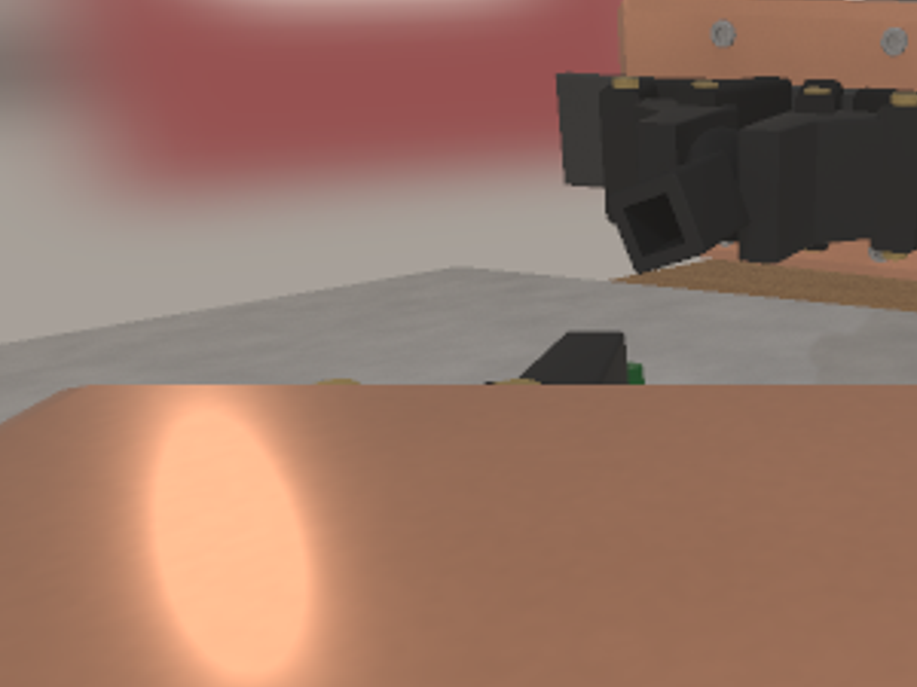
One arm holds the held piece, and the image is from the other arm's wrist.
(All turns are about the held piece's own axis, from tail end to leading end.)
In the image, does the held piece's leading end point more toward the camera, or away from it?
Toward

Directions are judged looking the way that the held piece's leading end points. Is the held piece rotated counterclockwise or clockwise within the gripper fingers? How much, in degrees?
22° clockwise
